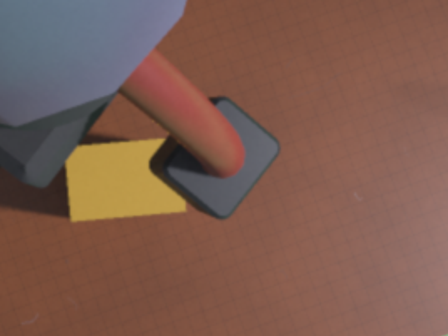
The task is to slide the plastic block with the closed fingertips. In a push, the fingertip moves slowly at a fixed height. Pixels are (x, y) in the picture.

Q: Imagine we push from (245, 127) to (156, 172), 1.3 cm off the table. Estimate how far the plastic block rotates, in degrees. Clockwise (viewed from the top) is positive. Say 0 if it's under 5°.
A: 0
